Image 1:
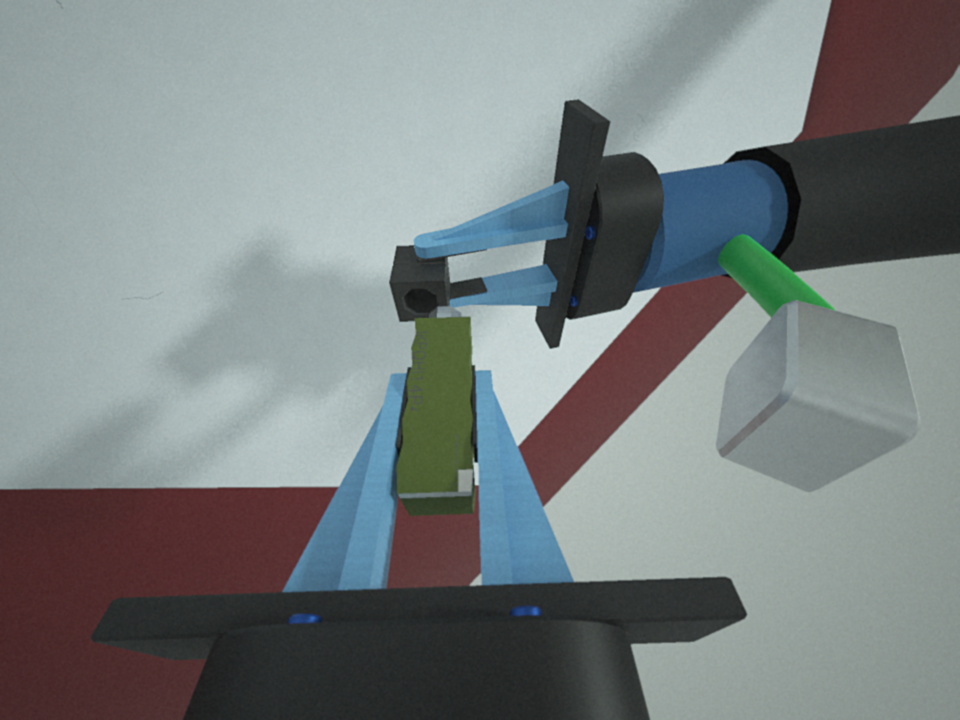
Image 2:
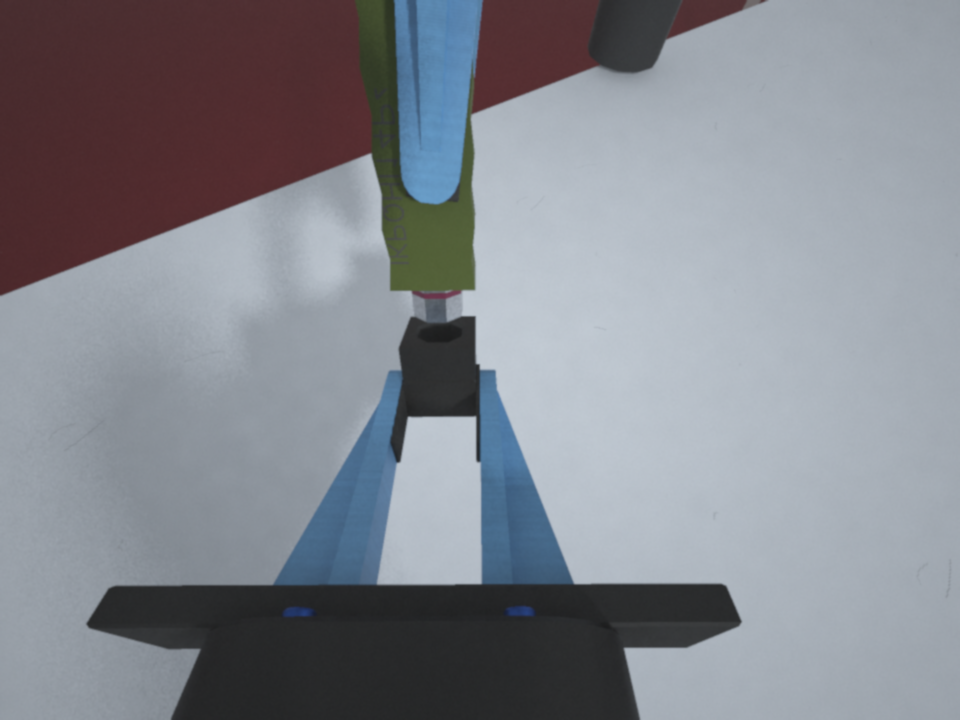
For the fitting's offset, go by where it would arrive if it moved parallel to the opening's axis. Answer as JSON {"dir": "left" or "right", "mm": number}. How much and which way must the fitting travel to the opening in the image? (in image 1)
{"dir": "left", "mm": 10}

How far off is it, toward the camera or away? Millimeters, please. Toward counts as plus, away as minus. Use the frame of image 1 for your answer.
+3 mm

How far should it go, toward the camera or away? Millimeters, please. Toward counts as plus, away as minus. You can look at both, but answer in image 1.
-3 mm
